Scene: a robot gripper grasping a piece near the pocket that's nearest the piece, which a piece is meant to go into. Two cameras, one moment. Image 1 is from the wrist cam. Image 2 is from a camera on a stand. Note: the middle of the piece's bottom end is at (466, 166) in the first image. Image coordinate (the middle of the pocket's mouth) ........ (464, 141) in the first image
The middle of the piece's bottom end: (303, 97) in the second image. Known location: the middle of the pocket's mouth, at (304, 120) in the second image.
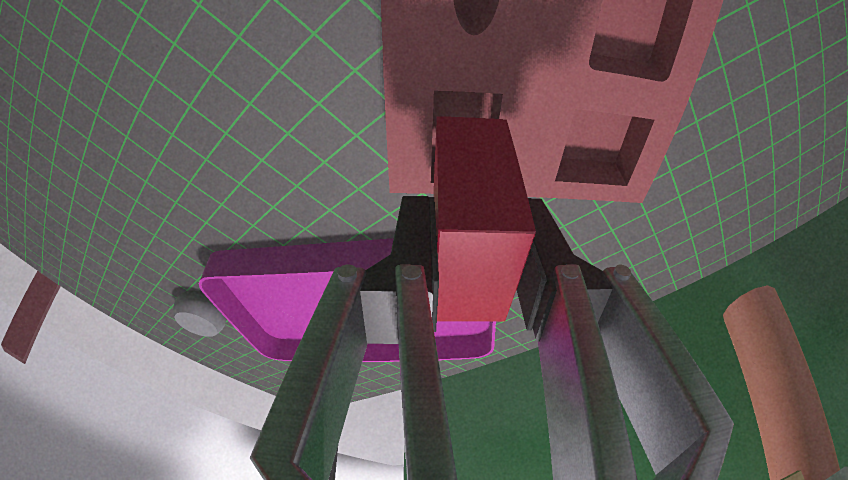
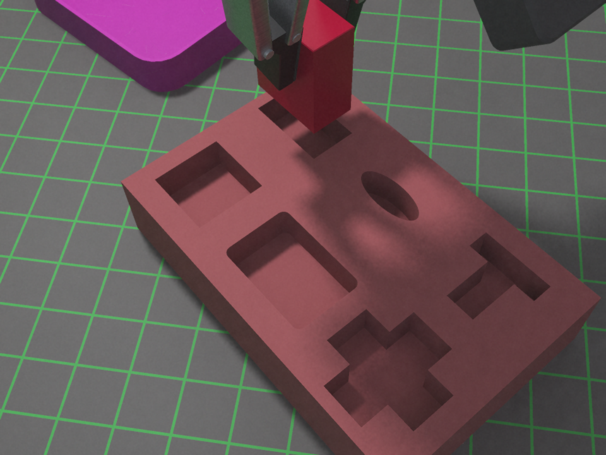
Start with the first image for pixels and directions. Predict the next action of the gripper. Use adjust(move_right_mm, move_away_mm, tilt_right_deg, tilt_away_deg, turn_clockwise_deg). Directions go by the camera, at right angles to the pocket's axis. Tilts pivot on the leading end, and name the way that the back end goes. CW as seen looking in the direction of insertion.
adjust(0.1, 0.0, 0, 0, 0)
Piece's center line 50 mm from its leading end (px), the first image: (476, 270)
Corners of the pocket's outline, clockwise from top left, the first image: (433, 90), (502, 93), (488, 184), (430, 182)
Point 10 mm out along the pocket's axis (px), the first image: (465, 155)
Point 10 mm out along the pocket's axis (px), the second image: (304, 107)
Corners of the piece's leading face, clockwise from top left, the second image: (259, 85), (294, 64), (349, 110), (314, 133)
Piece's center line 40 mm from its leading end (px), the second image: (302, 38)
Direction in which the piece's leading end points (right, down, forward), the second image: [0.02, 0.56, 0.83]
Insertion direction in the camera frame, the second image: [0.02, 0.56, 0.83]
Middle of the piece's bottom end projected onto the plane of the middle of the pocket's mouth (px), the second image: (304, 120)
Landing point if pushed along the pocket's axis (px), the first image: (463, 141)

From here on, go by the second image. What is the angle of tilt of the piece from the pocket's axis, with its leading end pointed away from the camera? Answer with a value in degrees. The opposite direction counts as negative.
0.0
